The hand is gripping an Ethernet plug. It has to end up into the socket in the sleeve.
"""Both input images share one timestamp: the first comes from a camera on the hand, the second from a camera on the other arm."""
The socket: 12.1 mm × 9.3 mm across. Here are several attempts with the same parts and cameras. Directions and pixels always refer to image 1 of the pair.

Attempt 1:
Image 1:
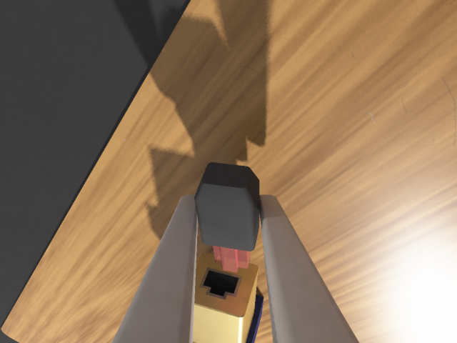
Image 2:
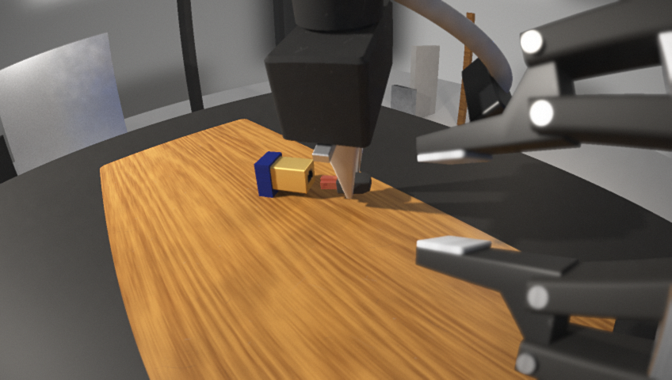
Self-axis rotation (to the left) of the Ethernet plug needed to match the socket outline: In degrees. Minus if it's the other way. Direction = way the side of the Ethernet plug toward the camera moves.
4

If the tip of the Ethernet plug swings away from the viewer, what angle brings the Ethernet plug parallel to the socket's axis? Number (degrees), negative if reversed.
-4

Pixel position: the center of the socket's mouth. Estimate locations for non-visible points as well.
(221, 281)

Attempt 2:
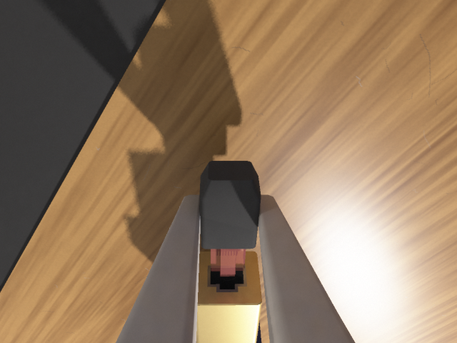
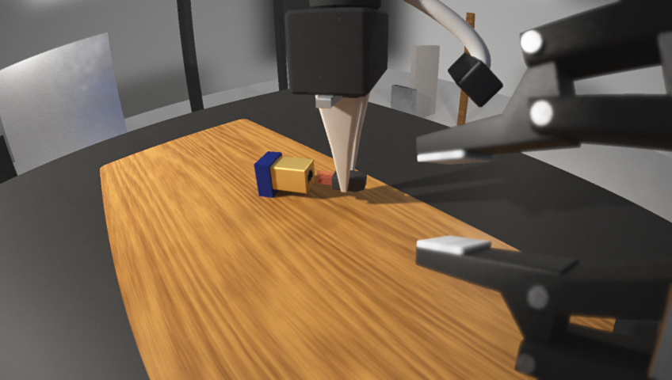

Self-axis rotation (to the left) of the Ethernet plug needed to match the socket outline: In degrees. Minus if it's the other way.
0

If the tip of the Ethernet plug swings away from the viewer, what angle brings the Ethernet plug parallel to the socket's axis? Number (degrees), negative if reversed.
0

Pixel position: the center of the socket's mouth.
(226, 275)

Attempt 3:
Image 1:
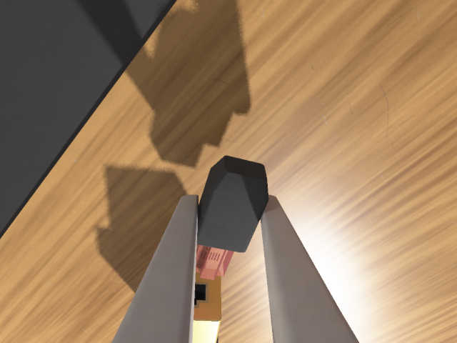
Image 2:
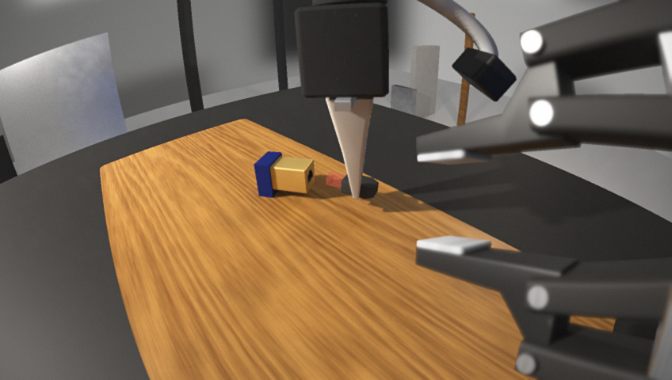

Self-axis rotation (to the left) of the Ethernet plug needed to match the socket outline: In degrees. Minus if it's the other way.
0

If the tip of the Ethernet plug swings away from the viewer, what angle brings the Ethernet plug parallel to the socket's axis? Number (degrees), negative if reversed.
4

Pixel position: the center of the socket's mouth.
(189, 291)
